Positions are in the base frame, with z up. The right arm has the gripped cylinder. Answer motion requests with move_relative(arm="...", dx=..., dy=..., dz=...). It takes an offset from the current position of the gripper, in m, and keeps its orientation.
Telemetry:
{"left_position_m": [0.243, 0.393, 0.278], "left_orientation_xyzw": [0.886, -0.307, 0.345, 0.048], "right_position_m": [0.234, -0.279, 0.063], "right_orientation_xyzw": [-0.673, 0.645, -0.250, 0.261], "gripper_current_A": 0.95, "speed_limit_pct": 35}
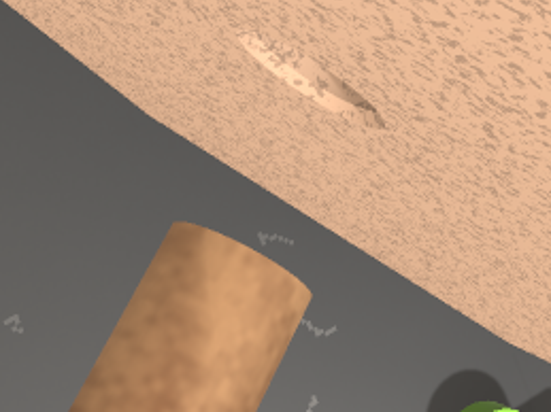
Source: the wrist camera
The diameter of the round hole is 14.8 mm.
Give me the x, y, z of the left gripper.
[0.243, 0.393, 0.278]
